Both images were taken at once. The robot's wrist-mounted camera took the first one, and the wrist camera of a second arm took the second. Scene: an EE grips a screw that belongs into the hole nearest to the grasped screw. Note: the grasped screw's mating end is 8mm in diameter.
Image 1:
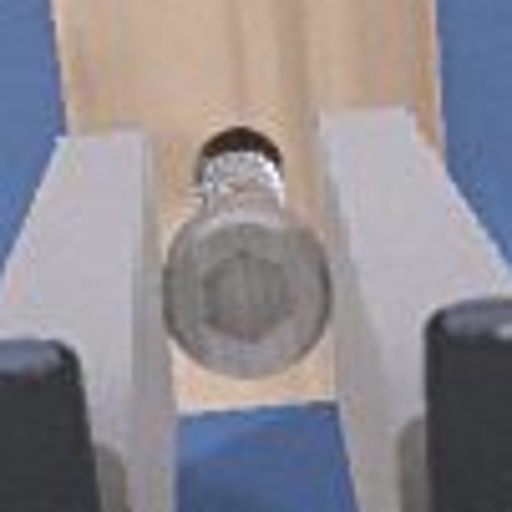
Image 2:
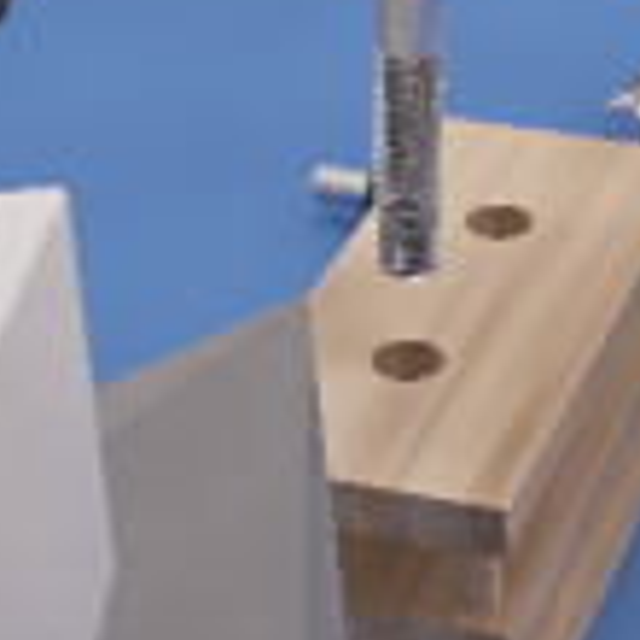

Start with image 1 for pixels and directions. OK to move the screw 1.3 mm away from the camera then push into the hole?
Not yet. Tilt the screw's back end 8 degrees away from the camera, pivoting on its tip. Then make that move, and guide it straight in.
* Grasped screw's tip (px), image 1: x=239, y=190
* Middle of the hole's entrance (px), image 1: x=239, y=171
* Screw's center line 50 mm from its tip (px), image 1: x=246, y=291
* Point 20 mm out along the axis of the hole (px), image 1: x=244, y=229
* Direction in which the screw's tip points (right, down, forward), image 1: [0.01, -0.22, 0.98]
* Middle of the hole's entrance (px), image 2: x=408, y=360
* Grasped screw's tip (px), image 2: x=407, y=268
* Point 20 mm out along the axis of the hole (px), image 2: x=402, y=211
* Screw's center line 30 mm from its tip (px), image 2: x=410, y=20
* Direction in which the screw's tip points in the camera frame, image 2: [-0.01, 0.89, 0.45]
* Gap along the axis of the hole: 11.7 mm
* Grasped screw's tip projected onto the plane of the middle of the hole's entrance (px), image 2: x=410, y=354
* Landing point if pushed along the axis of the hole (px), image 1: x=236, y=158
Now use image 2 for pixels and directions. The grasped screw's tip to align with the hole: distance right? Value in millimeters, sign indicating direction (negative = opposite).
-0.3
